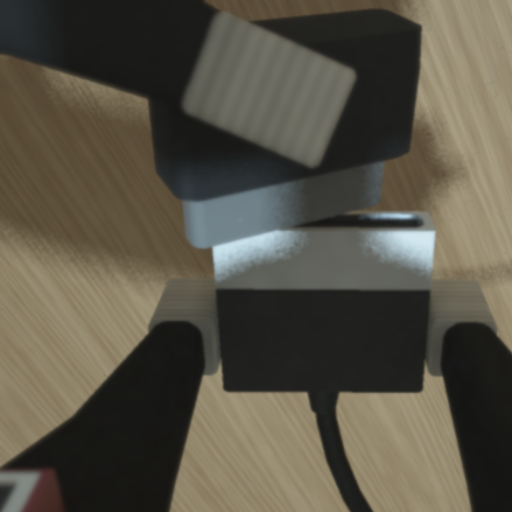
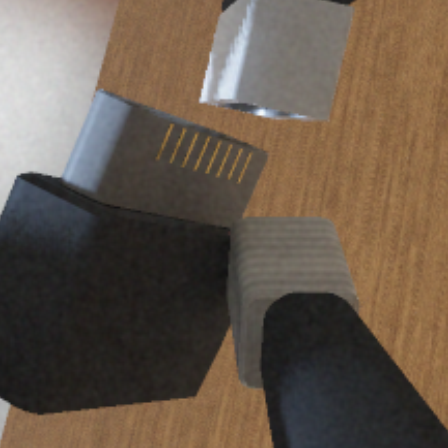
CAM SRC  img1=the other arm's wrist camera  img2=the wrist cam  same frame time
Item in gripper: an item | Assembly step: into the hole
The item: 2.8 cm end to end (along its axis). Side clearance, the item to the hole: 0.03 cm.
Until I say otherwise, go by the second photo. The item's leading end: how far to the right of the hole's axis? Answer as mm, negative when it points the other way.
-5.8
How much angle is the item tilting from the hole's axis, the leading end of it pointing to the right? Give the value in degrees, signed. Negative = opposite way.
10
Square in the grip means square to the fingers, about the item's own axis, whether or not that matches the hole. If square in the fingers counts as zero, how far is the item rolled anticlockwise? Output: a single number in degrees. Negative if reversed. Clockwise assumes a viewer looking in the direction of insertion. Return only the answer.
31
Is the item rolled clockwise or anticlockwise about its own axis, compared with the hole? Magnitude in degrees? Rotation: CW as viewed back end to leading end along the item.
30° anticlockwise
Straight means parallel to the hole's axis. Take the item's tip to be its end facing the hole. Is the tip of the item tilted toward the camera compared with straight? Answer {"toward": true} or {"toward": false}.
{"toward": true}
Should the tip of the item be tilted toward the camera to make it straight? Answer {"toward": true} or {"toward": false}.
{"toward": false}
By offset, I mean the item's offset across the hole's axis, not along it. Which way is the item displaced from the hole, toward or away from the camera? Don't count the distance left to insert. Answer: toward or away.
toward
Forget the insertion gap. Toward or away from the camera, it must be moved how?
Away from the camera
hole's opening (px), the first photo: (323, 220)
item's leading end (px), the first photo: (288, 217)
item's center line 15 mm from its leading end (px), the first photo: (289, 125)
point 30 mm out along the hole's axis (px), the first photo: (324, 25)
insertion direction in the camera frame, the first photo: [-0.01, 0.90, 0.44]
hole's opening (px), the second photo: (255, 110)
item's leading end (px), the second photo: (192, 123)
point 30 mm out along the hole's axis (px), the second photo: (190, 389)
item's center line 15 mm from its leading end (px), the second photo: (133, 262)
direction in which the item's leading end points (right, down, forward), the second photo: [0.39, -0.91, -0.11]
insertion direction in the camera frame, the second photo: [0.22, -0.97, -0.08]
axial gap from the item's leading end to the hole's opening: 2.8 mm
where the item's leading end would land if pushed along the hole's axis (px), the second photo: (199, 96)
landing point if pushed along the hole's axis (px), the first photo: (288, 234)
